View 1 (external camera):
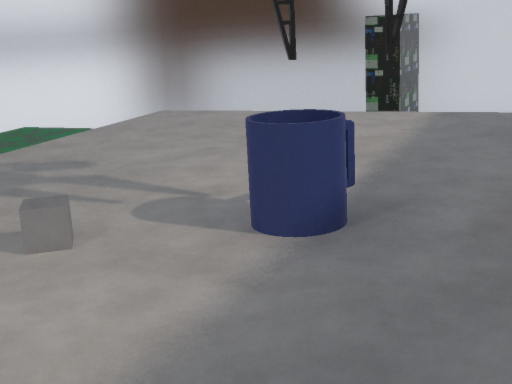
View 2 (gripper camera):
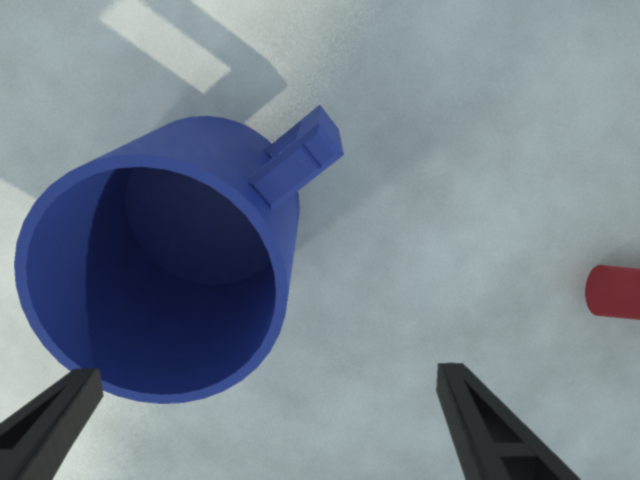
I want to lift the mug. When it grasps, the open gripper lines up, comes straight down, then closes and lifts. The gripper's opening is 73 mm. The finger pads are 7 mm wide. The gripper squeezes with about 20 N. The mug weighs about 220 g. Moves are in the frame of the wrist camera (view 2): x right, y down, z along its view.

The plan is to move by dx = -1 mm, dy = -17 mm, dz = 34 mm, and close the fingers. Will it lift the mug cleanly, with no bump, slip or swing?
No

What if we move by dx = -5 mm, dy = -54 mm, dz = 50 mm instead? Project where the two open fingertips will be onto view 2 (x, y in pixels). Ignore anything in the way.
[149, 165] and [384, 160]

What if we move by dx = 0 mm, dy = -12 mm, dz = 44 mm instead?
[160, 302] and [405, 298]
